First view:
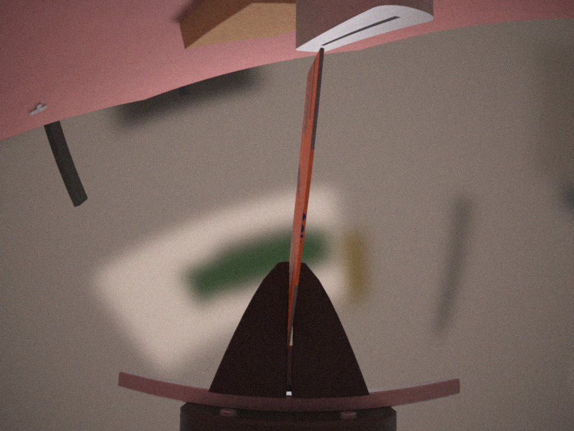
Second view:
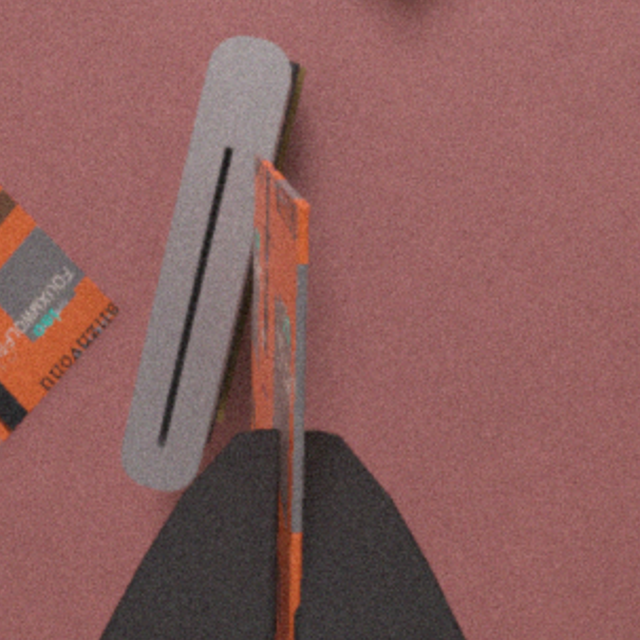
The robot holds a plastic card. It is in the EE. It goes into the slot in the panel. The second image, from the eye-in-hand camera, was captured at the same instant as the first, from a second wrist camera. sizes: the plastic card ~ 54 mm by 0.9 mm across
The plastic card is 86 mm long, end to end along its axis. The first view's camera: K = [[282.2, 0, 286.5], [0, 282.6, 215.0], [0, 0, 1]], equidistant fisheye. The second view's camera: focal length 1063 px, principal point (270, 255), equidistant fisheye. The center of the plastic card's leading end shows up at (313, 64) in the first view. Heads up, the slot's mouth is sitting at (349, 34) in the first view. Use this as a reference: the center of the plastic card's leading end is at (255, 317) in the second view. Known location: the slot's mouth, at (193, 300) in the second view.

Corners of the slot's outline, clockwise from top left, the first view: (320, 45), (393, 16), (399, 18), (324, 45)
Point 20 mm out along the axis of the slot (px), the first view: (348, 95)
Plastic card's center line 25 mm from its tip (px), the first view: (305, 144)
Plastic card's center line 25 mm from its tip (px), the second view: (262, 353)
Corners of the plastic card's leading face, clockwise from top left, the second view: (254, 161), (260, 161), (256, 465), (251, 465)
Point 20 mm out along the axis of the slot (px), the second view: (182, 318)
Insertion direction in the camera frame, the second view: [0.02, -0.10, 0.99]
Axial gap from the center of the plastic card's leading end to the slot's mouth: 11 mm
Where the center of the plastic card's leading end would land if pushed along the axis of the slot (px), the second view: (257, 308)
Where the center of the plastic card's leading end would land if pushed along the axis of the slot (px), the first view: (313, 31)
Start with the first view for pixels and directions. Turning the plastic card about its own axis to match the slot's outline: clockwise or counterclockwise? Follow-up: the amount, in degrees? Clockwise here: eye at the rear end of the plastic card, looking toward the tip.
Clockwise, 13°
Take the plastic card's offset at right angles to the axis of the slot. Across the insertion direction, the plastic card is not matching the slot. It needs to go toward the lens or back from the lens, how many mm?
Back from the lens, 3 mm.
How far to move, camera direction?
3 mm away from the camera.
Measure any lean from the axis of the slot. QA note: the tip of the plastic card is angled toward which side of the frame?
Right
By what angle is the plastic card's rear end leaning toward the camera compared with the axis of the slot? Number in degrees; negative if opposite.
3
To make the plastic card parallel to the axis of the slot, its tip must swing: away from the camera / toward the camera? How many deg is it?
Toward, 3°
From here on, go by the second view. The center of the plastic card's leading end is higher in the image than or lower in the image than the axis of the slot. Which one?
Lower
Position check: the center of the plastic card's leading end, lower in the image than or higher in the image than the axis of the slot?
Lower
